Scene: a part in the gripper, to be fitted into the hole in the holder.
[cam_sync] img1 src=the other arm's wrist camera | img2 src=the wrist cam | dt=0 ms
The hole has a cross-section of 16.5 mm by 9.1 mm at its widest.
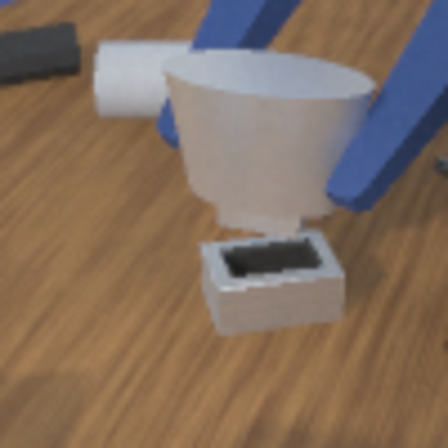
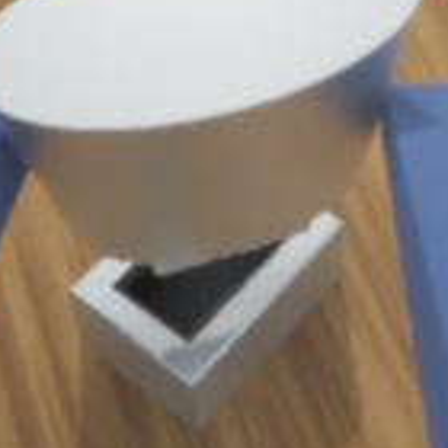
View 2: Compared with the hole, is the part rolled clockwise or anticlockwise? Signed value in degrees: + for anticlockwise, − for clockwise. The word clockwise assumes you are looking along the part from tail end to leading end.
-32.2
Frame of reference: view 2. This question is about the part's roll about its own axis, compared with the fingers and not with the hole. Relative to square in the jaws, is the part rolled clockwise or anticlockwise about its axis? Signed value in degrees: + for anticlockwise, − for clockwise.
18.4
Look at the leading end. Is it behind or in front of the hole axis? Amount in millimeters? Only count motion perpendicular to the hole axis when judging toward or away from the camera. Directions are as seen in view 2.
in front, 1 mm
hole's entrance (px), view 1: [271, 257]
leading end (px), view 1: [264, 222]
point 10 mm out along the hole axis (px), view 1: [271, 213]
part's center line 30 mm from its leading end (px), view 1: [266, 77]
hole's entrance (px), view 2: [207, 255]
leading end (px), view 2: [222, 221]
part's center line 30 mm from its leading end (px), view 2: [203, 25]
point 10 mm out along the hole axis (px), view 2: [202, 201]
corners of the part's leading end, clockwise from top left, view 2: [138, 210], [281, 169], [307, 232], [160, 275]
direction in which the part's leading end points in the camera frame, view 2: [0.00, 0.58, 0.82]
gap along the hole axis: 7 mm
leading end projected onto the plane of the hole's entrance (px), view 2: [225, 258]
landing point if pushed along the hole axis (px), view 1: [264, 253]
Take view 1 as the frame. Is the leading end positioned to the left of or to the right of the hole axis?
left
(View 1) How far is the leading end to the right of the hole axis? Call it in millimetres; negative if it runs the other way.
-1
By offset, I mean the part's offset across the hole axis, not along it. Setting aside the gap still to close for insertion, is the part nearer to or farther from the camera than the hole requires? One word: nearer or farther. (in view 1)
farther
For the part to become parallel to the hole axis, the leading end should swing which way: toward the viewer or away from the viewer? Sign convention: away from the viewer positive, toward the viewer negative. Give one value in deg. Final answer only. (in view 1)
0.1
